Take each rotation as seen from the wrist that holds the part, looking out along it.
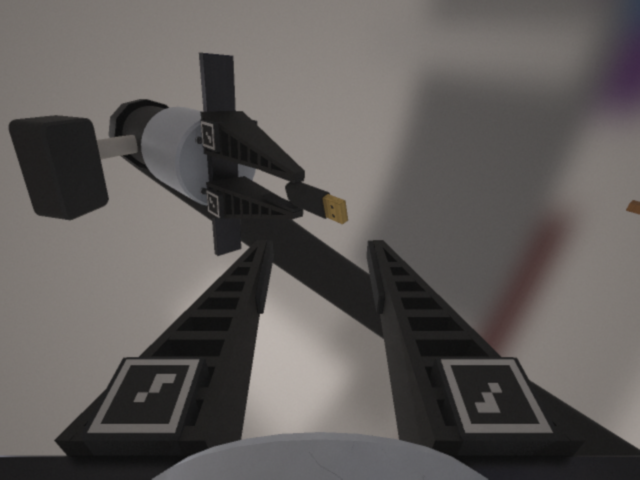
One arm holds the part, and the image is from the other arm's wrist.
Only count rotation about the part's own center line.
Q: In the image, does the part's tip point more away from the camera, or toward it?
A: Toward
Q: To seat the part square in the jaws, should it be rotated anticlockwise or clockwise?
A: Anticlockwise
